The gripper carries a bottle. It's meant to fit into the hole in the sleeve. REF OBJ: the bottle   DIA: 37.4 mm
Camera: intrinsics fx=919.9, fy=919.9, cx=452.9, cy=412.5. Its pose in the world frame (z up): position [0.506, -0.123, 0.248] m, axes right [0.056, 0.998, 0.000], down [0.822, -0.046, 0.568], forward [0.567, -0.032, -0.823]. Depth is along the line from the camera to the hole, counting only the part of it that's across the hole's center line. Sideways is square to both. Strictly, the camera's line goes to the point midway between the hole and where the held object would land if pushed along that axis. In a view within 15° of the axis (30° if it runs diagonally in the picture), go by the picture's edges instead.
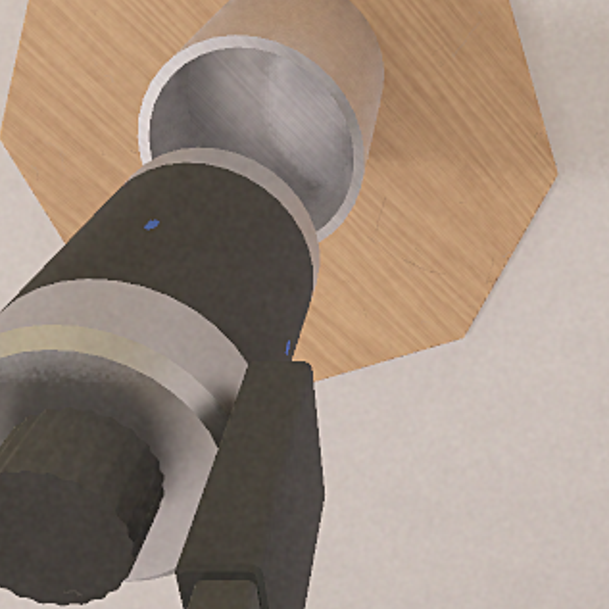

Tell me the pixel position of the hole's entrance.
[252, 153]
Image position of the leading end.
[218, 246]
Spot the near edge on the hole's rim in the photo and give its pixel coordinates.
[297, 64]
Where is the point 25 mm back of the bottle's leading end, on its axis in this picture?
[183, 306]
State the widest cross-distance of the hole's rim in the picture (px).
214 px
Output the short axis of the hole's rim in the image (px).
189 px
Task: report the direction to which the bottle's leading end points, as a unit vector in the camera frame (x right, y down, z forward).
[0.01, -0.53, 0.85]
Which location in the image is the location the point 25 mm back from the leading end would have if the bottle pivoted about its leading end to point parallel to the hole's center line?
[185, 312]
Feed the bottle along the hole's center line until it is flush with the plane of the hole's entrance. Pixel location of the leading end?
[244, 193]
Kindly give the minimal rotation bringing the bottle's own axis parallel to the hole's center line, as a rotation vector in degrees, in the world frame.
[0, 2, 0]
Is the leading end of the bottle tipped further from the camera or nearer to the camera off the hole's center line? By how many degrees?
further, 2 deg
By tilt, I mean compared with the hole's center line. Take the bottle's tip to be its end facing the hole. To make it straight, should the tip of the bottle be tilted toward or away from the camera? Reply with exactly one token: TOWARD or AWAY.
TOWARD
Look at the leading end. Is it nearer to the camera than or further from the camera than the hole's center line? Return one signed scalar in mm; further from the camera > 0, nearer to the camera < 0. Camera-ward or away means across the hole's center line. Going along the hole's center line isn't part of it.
+8.4
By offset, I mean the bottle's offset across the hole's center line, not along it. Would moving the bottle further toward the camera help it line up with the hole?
Yes
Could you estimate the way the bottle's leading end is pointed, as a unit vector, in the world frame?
[0.04, 0.01, -1.00]
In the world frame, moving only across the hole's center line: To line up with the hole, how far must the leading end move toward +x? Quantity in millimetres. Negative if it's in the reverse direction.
-8.2
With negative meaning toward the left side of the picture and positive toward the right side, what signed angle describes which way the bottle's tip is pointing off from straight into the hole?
+2°
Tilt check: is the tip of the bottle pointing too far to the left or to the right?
right
